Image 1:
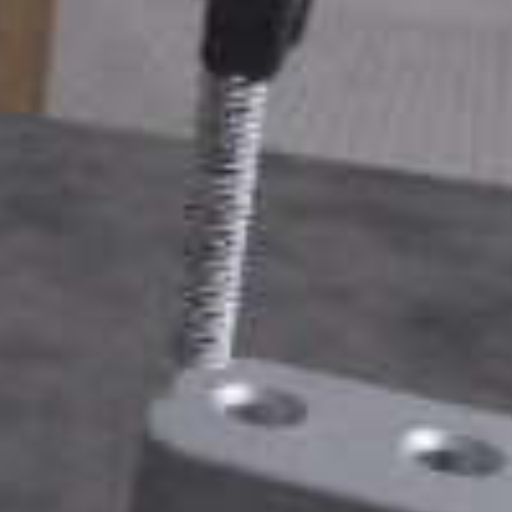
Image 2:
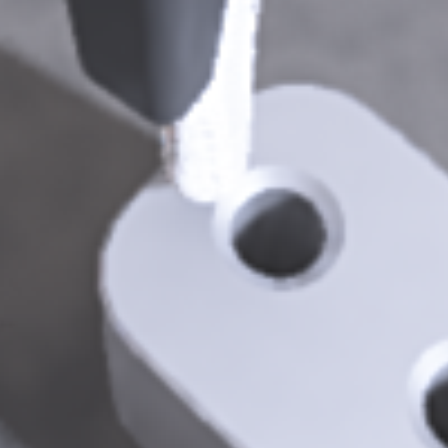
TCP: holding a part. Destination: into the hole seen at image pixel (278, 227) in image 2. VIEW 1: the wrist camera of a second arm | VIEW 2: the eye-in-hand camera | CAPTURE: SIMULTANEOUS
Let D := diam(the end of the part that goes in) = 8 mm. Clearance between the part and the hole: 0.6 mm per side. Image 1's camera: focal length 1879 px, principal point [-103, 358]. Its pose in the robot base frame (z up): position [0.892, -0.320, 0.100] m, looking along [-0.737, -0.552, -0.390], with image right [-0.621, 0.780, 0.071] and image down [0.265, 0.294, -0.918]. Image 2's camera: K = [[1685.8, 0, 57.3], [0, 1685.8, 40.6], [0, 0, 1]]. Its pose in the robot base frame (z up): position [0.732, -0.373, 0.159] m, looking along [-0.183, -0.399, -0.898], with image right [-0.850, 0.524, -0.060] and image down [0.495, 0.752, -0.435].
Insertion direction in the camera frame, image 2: [0.06, 0.44, 0.90]
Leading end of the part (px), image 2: [203, 163]
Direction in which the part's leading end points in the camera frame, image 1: [-0.05, 0.92, 0.39]
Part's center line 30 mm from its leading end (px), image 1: [227, 124]
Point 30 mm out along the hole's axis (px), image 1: [297, 174]
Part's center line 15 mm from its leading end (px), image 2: [204, 96]
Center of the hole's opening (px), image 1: [260, 405]
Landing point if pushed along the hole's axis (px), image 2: [202, 182]
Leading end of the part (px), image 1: [197, 358]
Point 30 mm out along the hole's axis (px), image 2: [301, 98]
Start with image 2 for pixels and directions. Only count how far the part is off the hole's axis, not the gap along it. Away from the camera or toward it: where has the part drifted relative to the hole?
Away from it
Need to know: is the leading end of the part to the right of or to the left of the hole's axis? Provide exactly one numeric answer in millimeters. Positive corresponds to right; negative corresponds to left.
-7.6
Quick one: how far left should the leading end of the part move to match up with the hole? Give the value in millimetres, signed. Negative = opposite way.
-7.6
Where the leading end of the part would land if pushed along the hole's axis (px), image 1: [192, 394]
